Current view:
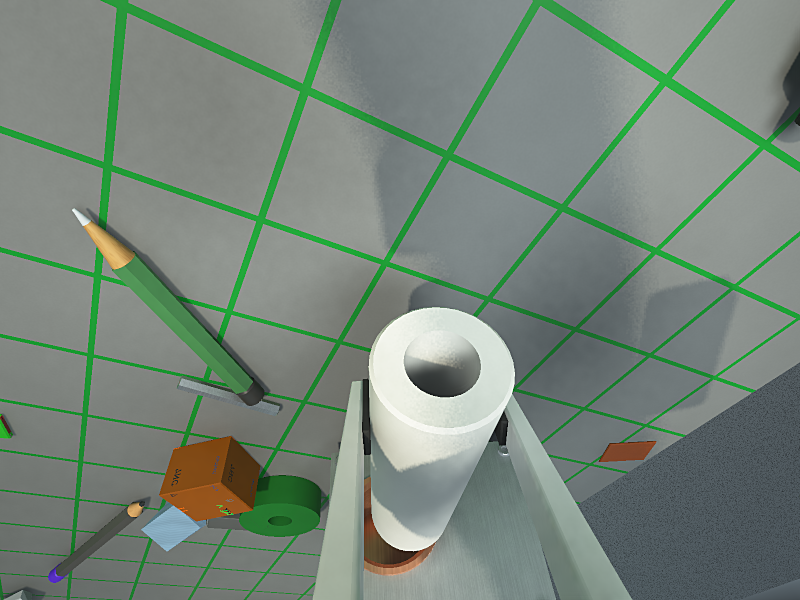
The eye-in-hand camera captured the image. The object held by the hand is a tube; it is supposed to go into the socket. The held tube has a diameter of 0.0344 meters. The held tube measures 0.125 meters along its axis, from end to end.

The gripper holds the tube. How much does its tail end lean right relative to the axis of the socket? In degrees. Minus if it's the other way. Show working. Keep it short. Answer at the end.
Leading end at (410, 507)
50 mm back along its center line: (418, 470)
If it were straight, that would be at (410, 449)
The difference has a component of 6.8 px right
At about 2.73 px/mm, that's 6.8 / 2.73 = 2.5 mm
Its tail end leans asin(2.5 / 50) = 3° that way, so its leading end points left
So: 3
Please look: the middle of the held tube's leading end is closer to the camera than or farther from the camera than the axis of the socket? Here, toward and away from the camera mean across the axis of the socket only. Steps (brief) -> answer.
Leading end at (410, 507), socket at (389, 519)
Gap along the axis ≈ 9.3 mm
Pushed straight in, it lands at (410, 516)
Its miss has a component of 1.6 px farther from the camera
Scale that way ≈ 2.23 px/mm
Offset = 1.6 / 2.23 = 0.7 mm
So: farther
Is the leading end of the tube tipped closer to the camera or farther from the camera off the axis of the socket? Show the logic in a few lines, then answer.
Leading end at (410, 507)
50 mm back along its center line: (418, 470)
If it were straight, that would be at (410, 449)
The difference has a component of 20.1 px closer to the camera
At about 2.54 px/mm, that's 20.1 / 2.54 = 7.9 mm
Its tail end leans asin(7.9 / 50) = 9° that way, so its leading end points farther from the camera
So: farther
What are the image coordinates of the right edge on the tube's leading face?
(448, 507)
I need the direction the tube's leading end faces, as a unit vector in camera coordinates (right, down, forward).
[-0.04, 0.62, 0.78]
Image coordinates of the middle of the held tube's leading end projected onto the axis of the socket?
(389, 510)
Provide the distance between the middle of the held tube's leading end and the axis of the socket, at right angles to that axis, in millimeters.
9.4 mm
